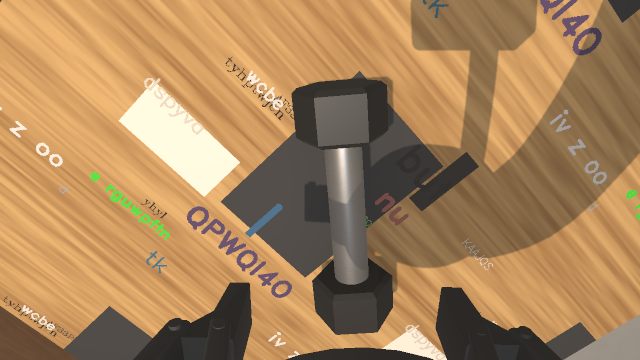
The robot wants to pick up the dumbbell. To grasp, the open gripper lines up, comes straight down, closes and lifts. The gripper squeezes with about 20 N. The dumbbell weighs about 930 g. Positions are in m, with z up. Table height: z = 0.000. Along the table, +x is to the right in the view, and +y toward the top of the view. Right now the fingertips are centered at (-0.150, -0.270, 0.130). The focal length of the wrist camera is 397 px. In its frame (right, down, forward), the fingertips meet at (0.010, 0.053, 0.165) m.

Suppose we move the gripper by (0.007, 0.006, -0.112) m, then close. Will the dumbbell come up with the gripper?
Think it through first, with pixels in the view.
Open fingertips: (289, 191) and (405, 193)
Their height above the table: 0.018 m
Way in: clear.
The fingers overlap it by 0.019 m from their tips.
Width at the pads: 0.026 m
Once gripped, the pads press on it about 5° from head-on.
Weight: about 930 g
Center of mass: (347, 211), 0.011 m horizontally from the middle of where it's gripped
The pads can hold that.
Answer: Yes
